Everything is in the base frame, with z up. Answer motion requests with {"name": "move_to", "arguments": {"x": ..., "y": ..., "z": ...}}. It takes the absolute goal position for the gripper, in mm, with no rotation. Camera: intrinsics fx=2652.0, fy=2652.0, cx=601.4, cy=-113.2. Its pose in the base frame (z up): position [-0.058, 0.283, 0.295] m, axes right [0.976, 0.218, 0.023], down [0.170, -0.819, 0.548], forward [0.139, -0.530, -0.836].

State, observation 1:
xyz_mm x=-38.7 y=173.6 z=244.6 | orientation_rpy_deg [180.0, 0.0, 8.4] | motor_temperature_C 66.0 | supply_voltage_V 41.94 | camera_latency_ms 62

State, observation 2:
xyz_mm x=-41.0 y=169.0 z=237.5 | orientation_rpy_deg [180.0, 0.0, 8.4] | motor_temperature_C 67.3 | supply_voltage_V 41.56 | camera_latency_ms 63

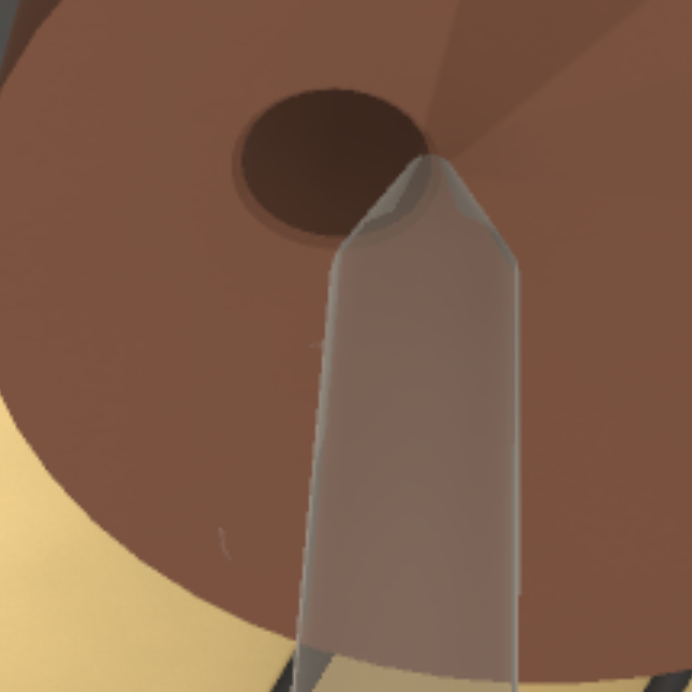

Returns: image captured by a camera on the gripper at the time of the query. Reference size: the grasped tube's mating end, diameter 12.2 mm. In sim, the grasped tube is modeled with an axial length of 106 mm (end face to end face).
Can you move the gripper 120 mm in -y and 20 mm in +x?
{"name": "move_to", "arguments": {"x": -21.0, "y": 49.0, "z": 237.5}}
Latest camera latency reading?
63 ms
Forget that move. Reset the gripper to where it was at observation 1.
{"name": "move_to", "arguments": {"x": -38.7, "y": 173.6, "z": 244.6}}
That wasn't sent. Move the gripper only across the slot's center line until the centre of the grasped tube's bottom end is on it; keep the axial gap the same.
{"name": "move_to", "arguments": {"x": -47.1, "y": 167.0, "z": 237.5}}
